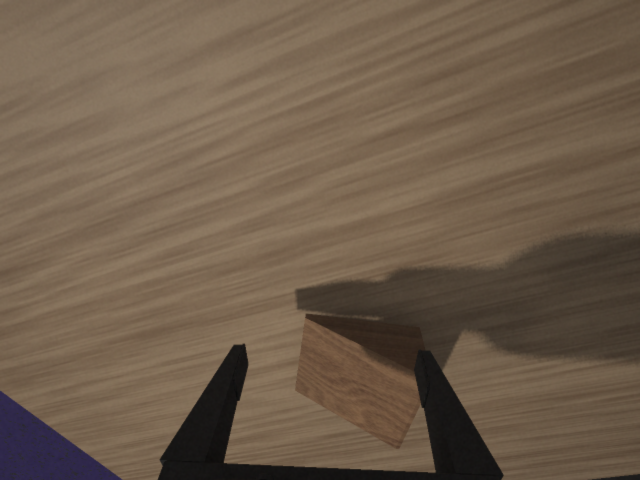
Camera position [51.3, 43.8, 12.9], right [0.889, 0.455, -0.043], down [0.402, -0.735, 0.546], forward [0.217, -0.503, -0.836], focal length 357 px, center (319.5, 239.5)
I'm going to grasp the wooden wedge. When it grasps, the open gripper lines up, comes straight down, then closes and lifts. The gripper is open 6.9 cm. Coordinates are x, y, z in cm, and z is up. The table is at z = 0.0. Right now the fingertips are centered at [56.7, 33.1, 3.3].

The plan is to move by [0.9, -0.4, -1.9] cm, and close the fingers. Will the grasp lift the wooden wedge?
No.
